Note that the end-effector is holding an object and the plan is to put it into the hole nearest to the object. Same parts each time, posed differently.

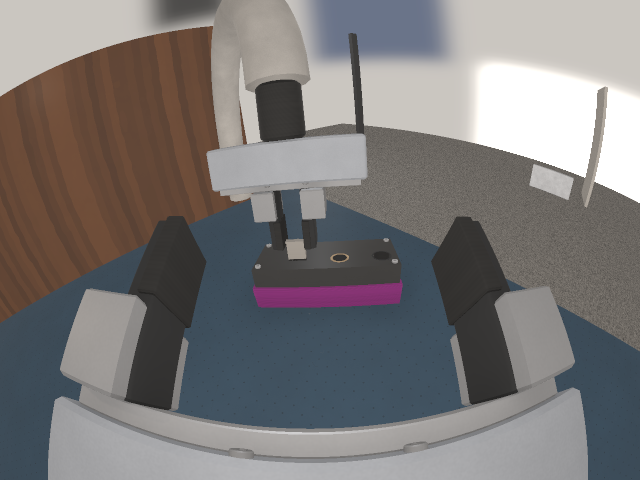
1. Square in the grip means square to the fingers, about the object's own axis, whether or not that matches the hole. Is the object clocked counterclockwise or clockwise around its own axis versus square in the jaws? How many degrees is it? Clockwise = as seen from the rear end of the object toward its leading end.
0 degrees

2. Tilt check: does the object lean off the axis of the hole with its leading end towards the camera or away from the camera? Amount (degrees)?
0 degrees

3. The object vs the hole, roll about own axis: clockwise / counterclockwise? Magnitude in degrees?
0 degrees

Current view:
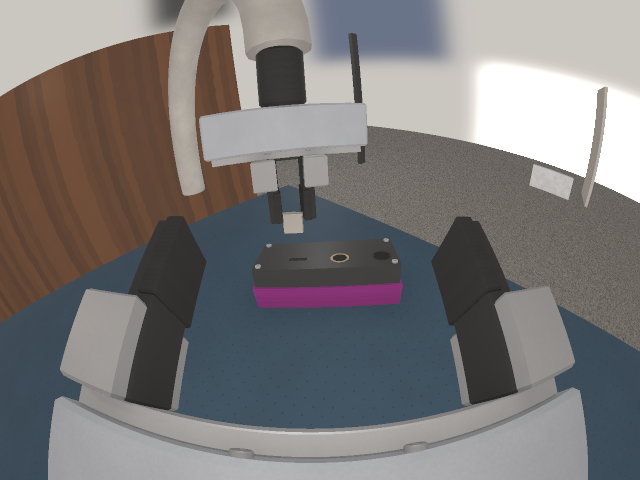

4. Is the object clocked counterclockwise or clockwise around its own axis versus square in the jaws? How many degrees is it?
Clockwise, 16 degrees

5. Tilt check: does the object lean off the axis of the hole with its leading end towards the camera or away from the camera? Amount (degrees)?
Away, 1 degree

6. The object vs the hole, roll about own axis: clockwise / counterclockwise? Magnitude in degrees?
Clockwise, 1 degree
